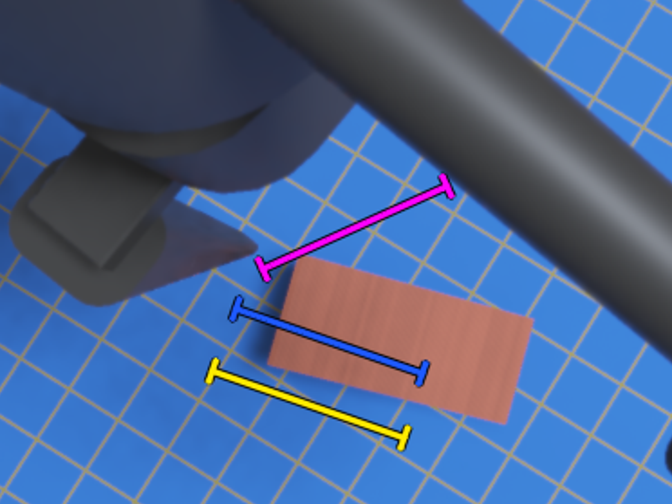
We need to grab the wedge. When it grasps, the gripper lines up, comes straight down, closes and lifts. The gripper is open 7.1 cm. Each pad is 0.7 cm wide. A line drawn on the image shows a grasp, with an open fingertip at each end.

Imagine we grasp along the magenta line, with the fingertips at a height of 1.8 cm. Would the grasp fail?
Yes.
